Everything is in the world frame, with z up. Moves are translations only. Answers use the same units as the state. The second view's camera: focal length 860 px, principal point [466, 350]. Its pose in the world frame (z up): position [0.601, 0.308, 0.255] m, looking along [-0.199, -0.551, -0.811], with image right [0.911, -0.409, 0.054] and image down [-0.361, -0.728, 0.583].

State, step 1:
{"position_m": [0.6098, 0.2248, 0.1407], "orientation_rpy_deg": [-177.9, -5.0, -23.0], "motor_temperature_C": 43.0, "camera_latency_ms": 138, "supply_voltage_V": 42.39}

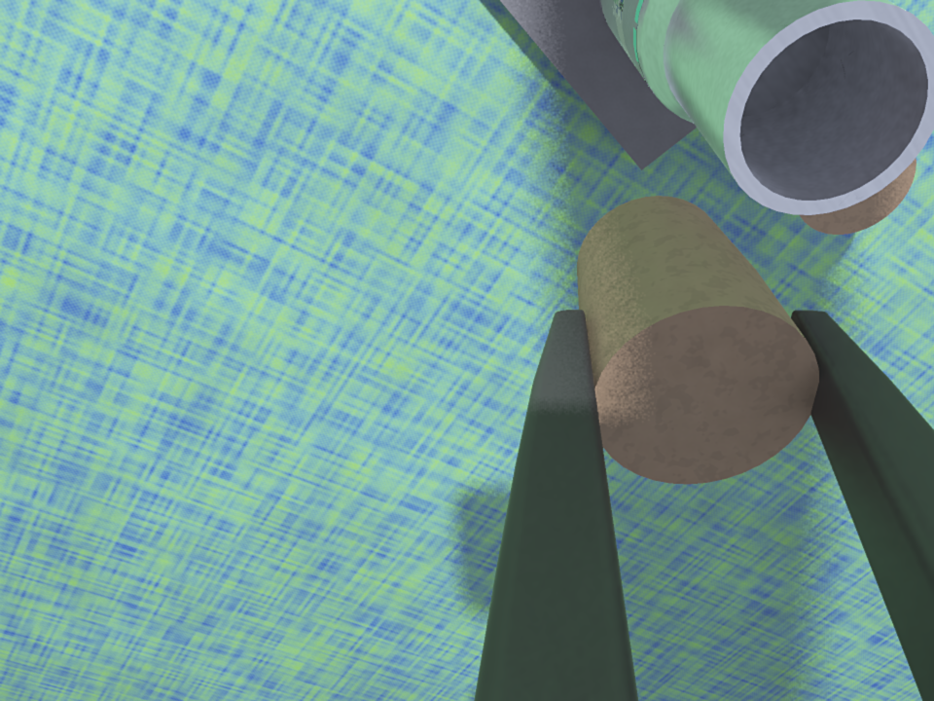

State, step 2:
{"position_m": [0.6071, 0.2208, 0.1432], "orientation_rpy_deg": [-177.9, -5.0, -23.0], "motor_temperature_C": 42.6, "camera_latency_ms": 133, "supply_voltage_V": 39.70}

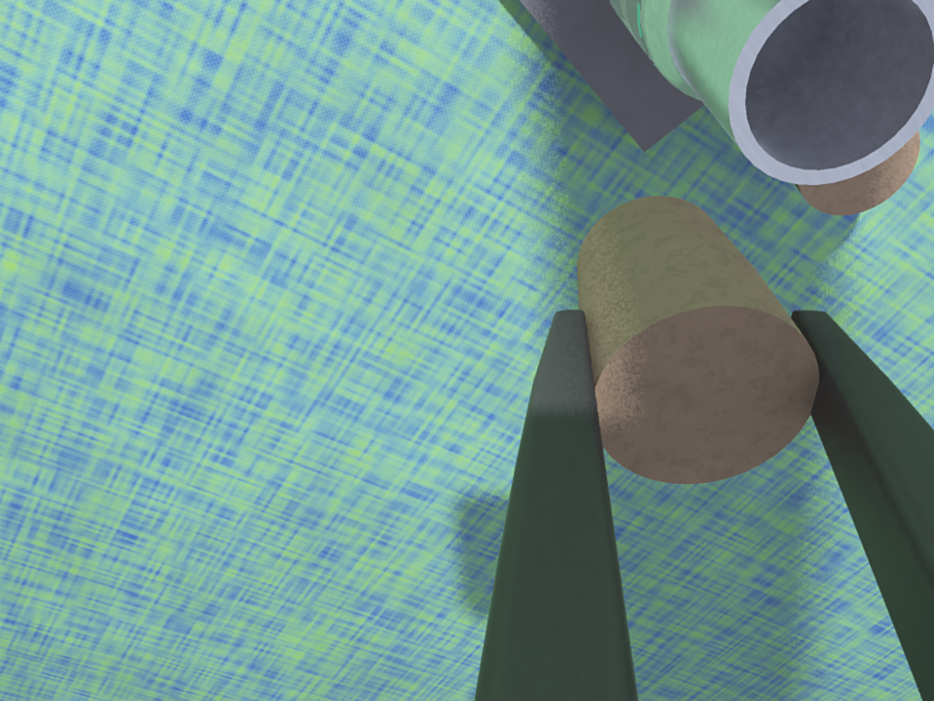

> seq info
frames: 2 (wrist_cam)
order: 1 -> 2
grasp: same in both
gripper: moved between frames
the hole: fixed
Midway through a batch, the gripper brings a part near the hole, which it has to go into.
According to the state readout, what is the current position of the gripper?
[0.6071, 0.2208, 0.1432]
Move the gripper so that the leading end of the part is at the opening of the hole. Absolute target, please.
[0.6466, 0.2381, 0.1400]
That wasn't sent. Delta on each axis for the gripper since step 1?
[-0.0027, -0.0040, 0.0025]
